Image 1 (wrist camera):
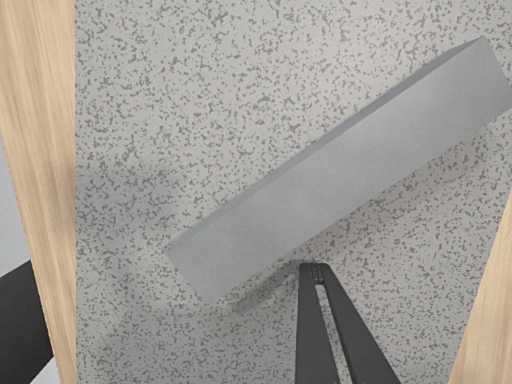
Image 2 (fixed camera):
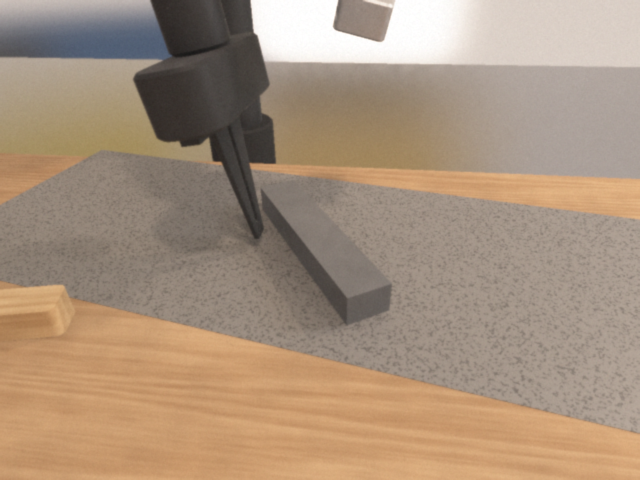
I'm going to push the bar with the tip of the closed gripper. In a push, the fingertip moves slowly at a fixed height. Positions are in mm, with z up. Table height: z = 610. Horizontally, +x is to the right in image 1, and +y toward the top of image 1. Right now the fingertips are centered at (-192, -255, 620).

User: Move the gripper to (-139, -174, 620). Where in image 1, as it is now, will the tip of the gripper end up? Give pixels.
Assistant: (424, 121)

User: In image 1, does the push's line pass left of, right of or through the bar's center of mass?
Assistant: Right of it

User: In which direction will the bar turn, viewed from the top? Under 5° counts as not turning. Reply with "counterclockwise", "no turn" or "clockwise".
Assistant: counterclockwise

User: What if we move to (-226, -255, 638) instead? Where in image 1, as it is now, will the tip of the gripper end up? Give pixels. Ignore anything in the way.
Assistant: (254, 281)
